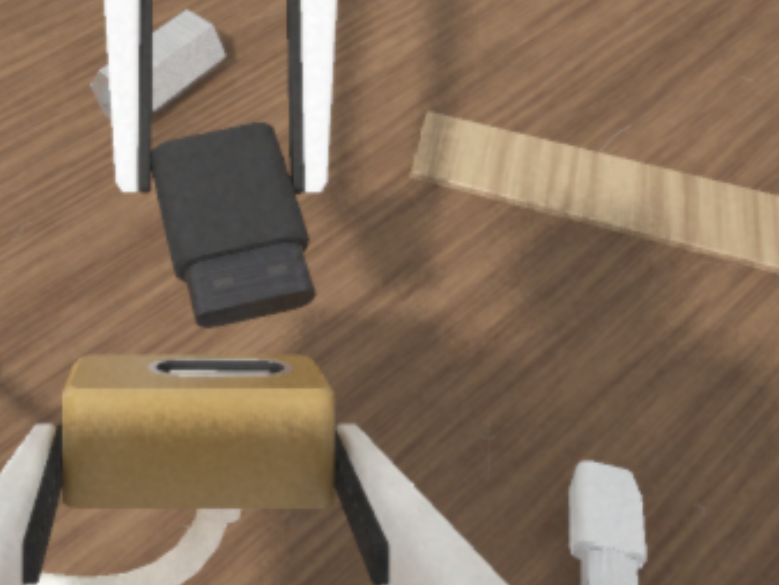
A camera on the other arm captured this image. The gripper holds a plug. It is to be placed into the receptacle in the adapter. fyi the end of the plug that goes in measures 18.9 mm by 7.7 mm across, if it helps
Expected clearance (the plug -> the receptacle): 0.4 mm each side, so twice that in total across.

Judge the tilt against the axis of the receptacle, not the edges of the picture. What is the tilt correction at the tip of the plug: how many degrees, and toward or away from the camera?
31° away from the camera
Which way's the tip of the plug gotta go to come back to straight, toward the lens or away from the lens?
Away
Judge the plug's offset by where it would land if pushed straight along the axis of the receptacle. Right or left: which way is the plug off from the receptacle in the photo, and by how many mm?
Right, 6 mm
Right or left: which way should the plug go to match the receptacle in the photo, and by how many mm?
Left, 6 mm
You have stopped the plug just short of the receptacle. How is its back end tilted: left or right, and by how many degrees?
Left, 14°
